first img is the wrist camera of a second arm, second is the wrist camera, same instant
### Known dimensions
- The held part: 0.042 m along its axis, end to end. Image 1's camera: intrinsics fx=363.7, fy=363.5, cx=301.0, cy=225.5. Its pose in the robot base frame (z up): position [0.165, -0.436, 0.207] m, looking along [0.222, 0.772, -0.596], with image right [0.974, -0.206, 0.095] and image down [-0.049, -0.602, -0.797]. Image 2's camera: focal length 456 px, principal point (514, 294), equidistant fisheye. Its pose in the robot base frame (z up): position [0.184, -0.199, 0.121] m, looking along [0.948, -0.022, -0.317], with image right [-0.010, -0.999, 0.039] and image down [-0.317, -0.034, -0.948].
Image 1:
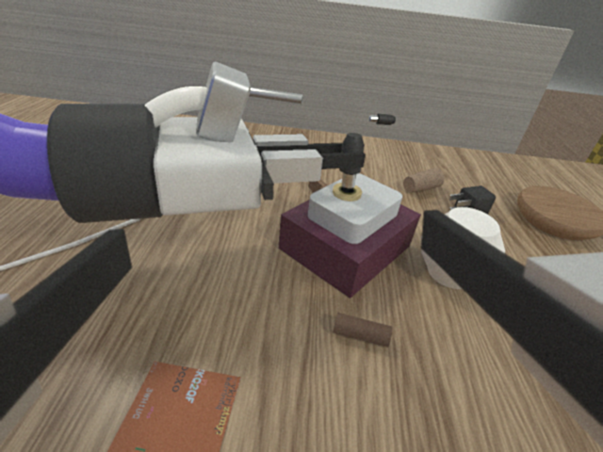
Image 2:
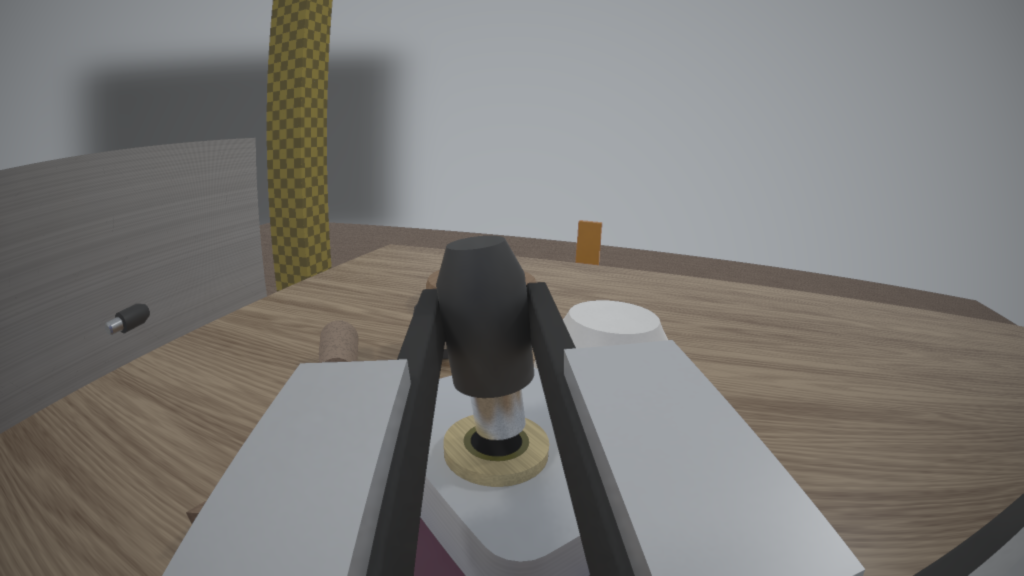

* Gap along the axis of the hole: 3 mm
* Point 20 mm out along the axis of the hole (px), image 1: (351, 167)
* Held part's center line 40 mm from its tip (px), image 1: (354, 137)
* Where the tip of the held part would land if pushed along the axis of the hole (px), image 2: (501, 442)
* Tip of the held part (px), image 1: (347, 187)
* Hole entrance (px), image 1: (347, 189)
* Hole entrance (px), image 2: (496, 440)
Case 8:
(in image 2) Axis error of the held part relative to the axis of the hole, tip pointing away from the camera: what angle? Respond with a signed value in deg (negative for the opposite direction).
1
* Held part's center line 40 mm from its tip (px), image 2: (477, 253)
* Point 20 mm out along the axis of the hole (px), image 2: (498, 362)
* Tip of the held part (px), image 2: (501, 430)
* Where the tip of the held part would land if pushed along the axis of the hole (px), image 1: (347, 190)
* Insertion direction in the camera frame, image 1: [-0.10, 0.80, 0.60]
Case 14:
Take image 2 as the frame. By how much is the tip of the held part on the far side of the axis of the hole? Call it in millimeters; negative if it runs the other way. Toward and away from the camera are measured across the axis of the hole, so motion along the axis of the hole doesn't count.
-1
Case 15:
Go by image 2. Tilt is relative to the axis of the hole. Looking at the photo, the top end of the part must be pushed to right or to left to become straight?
right
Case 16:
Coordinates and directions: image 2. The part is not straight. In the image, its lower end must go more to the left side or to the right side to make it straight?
left
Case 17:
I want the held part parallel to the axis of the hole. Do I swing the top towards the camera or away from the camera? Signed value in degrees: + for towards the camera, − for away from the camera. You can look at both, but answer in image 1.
7
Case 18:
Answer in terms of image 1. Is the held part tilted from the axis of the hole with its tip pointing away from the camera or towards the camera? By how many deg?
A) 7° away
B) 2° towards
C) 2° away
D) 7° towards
D
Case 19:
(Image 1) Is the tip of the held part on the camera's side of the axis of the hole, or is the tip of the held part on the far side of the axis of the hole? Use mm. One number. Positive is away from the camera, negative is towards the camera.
-1
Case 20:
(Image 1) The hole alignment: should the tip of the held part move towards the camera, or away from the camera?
Away
